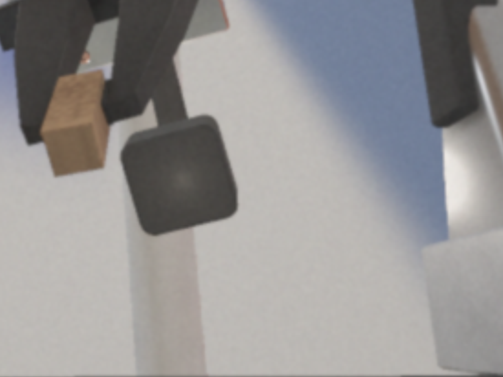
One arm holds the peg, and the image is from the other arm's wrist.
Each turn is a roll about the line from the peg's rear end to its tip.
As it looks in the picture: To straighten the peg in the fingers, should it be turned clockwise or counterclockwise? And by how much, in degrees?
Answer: counterclockwise, 5 degrees

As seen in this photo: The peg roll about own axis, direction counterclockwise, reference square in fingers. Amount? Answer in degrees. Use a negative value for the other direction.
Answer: -5

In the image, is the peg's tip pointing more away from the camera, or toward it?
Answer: toward

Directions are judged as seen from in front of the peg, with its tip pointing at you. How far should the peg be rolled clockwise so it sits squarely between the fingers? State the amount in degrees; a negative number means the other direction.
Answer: -5
